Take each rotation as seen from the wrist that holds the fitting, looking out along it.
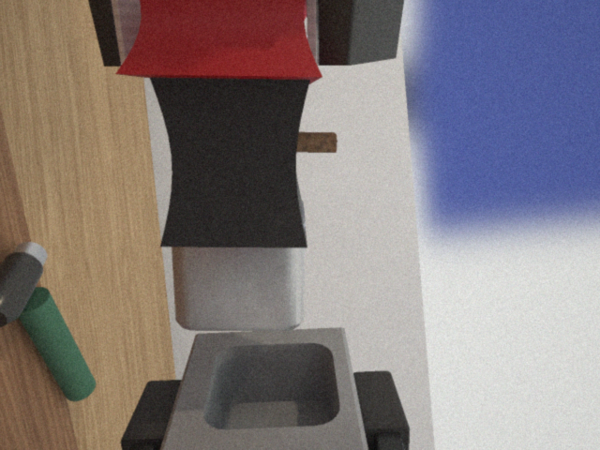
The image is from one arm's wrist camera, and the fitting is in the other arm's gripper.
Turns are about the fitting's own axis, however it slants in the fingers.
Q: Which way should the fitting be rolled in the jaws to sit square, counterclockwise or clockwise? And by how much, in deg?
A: clockwise, 31.4 degrees

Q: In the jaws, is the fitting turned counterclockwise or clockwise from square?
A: counterclockwise
